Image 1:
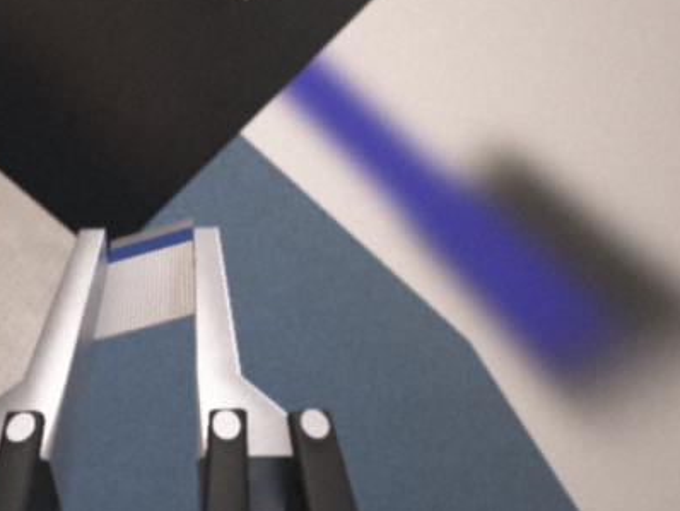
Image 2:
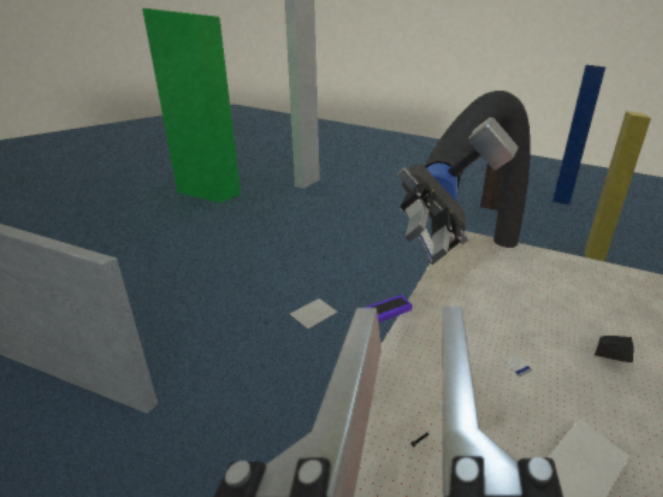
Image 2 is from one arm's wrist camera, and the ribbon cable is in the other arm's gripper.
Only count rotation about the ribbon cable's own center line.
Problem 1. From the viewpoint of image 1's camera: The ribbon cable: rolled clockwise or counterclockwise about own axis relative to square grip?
counterclockwise
